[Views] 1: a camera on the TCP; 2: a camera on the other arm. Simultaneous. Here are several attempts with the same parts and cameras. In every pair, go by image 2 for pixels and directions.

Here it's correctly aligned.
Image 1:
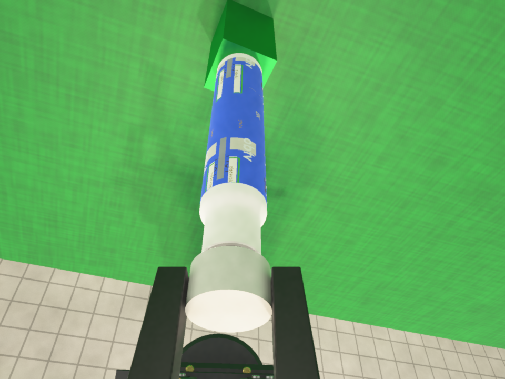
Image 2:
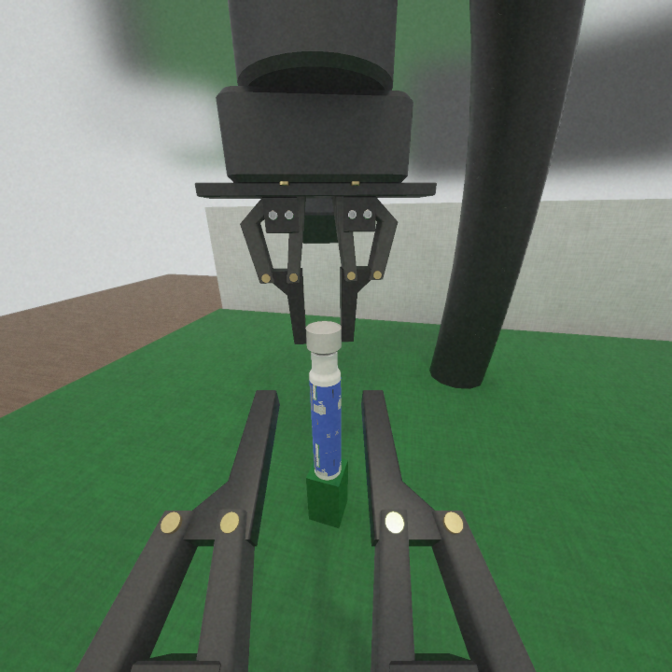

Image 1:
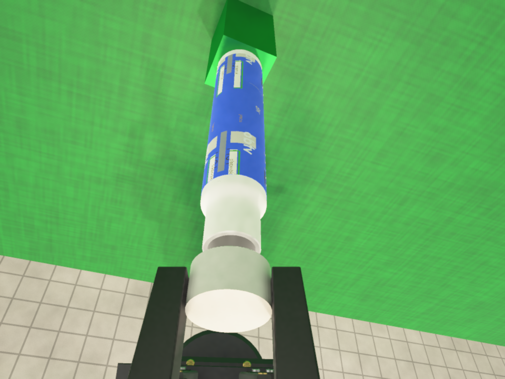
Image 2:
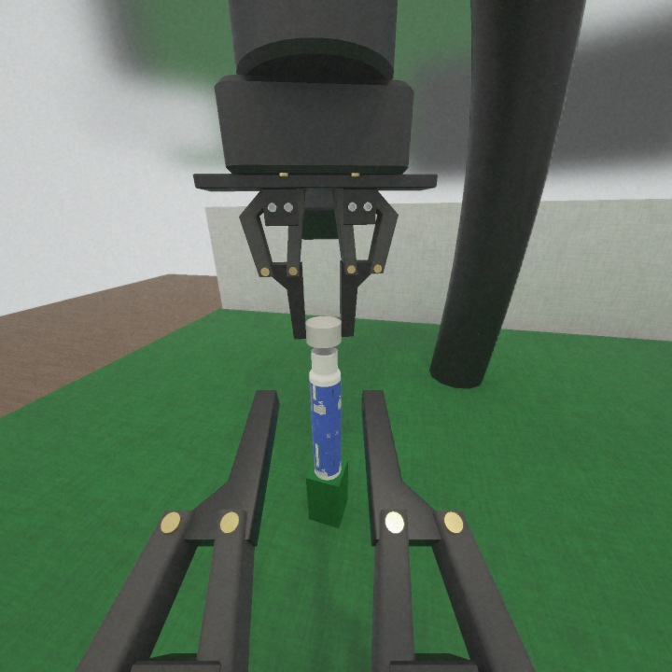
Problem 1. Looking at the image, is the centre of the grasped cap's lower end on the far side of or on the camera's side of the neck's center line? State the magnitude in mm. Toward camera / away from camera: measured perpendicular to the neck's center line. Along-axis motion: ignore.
Camera's side, 0.1 mm
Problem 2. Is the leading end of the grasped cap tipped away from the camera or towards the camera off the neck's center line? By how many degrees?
0°
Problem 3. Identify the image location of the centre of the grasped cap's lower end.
(324, 341)
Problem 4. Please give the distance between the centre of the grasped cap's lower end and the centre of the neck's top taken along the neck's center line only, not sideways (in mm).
6.6 mm

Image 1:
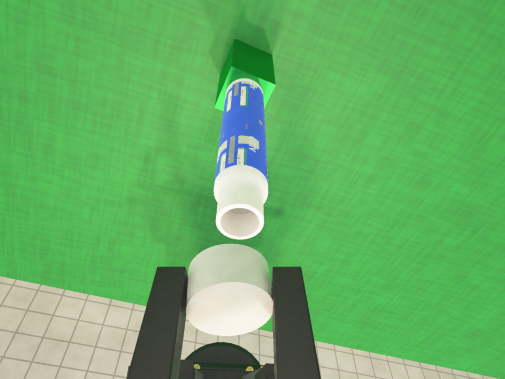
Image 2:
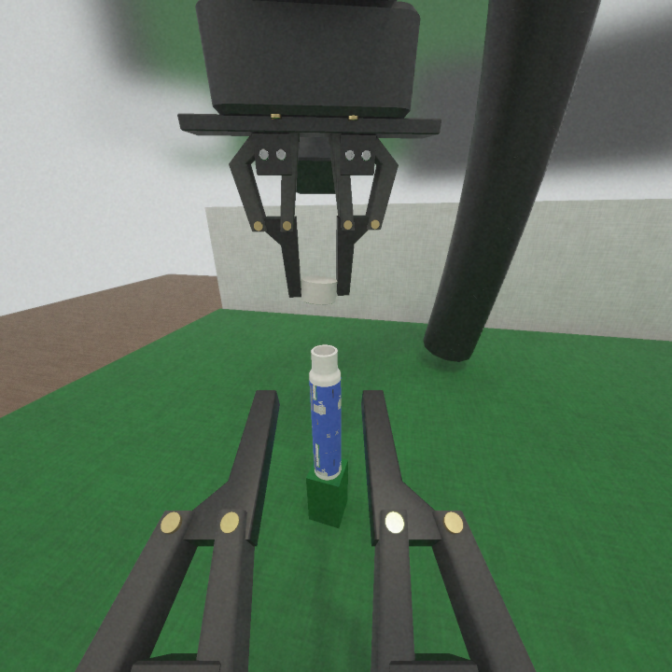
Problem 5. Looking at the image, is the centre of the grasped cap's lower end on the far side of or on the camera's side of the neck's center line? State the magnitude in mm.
Far side, 10.0 mm
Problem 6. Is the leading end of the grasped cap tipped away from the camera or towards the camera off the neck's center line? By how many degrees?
0°
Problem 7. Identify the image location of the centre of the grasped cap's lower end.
(318, 299)
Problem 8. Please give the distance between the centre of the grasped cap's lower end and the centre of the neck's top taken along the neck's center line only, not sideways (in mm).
30.9 mm
